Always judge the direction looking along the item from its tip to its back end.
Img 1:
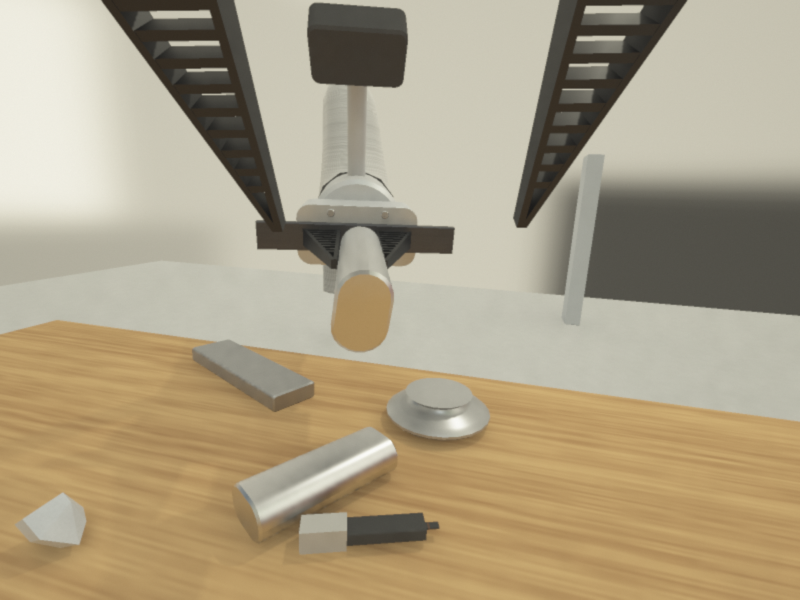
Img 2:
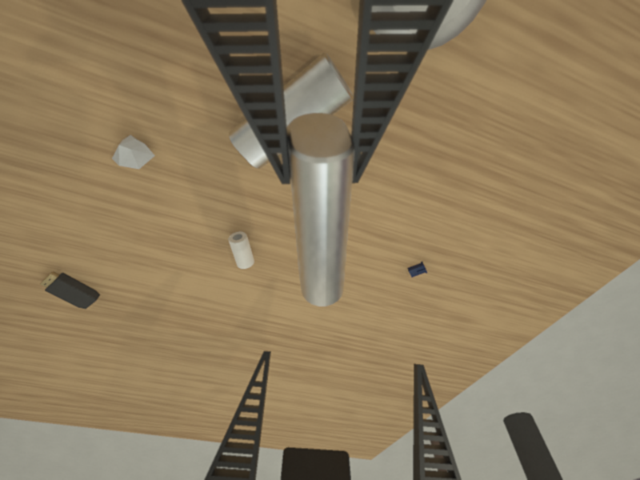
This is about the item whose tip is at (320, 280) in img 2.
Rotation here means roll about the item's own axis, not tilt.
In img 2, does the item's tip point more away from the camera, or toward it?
Away

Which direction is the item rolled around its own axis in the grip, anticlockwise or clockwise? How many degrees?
Clockwise, 8°
